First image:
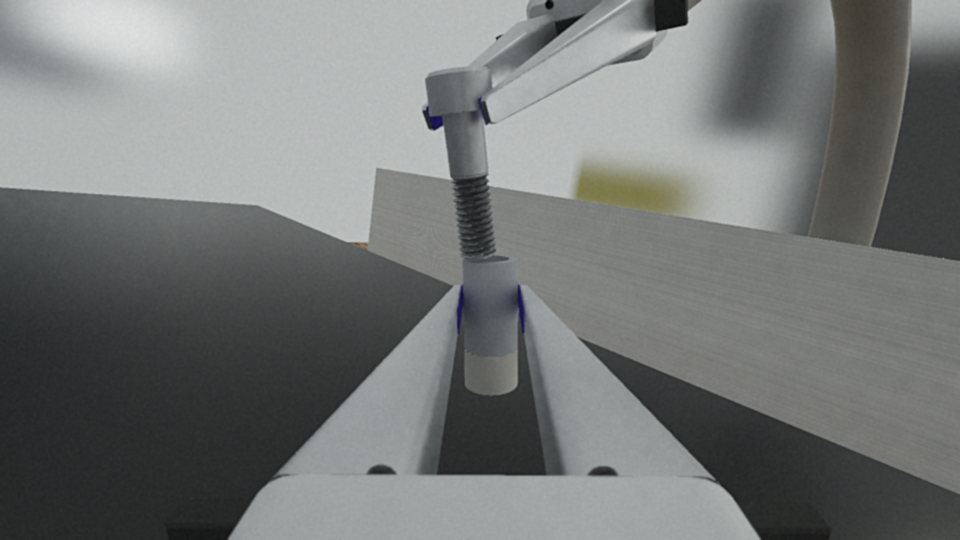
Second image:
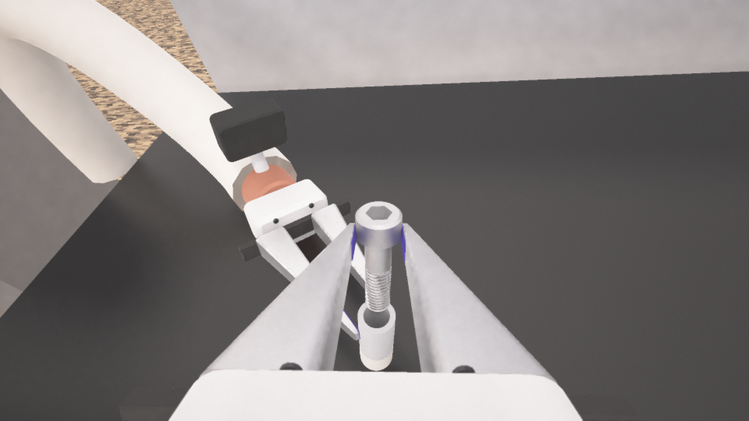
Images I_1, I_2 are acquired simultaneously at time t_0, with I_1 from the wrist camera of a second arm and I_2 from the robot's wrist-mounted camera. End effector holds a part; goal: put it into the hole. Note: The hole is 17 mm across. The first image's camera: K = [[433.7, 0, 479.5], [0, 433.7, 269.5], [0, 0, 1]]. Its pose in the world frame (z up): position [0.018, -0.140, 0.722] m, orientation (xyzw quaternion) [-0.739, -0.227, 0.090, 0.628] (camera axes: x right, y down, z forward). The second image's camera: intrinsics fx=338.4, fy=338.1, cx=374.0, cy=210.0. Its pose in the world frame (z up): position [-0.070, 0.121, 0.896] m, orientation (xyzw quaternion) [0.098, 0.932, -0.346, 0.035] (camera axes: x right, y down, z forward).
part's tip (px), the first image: (478, 254)
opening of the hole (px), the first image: (490, 258)
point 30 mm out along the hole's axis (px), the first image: (489, 188)
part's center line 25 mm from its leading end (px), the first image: (471, 195)
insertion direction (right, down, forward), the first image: [0.01, 0.98, 0.20]
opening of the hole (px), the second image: (376, 315)
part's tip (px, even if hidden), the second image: (377, 302)
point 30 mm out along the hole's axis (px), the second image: (376, 289)
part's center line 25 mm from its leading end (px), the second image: (378, 275)
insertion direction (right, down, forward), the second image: [0.00, 0.71, 0.70]
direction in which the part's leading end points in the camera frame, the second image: [0.00, 0.82, 0.57]
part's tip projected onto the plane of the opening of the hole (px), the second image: (377, 304)
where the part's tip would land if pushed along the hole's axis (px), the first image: (478, 261)
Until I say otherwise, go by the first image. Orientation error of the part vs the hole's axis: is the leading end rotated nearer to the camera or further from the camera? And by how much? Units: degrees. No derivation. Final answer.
8° further
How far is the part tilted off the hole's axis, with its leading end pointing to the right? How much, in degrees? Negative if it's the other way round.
+6
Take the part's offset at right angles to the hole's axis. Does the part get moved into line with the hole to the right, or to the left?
right
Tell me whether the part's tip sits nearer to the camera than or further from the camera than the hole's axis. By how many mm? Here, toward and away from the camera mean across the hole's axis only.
5.9 mm nearer
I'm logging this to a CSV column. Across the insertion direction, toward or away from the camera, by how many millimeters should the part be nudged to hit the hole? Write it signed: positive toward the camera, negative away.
-5.9
